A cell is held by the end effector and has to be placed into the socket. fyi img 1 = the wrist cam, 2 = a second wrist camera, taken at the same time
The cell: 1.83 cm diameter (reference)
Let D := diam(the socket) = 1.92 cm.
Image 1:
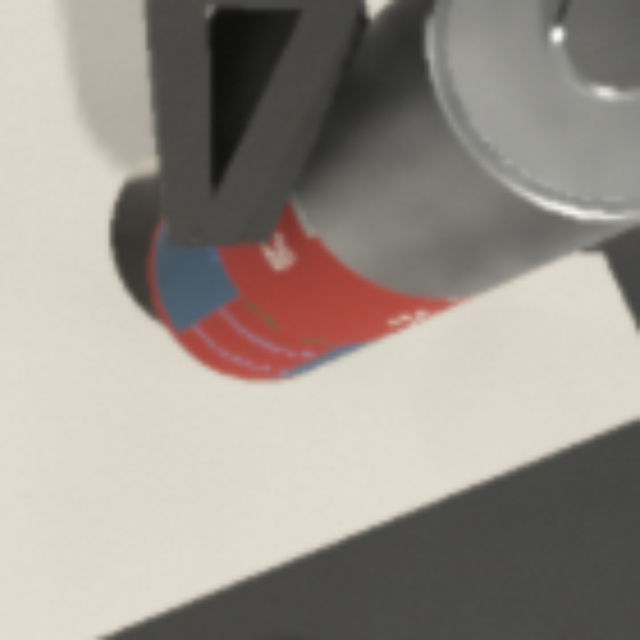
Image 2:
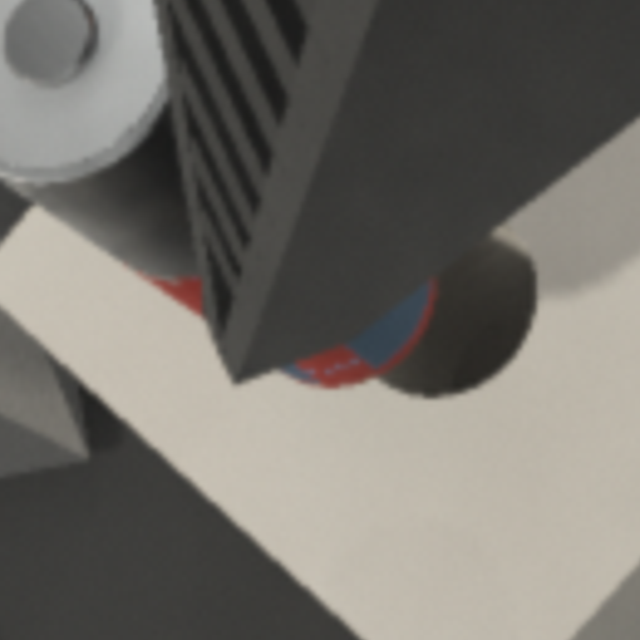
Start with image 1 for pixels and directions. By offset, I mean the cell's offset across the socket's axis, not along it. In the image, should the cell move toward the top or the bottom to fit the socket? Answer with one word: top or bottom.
top
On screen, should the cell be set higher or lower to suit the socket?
higher
